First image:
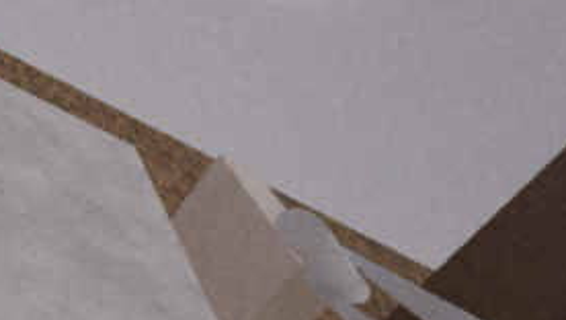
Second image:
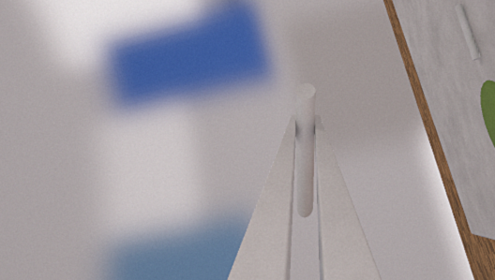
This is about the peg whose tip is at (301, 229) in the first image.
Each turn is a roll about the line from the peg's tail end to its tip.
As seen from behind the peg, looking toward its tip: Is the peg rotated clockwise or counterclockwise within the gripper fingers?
clockwise
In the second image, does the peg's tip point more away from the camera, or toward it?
away
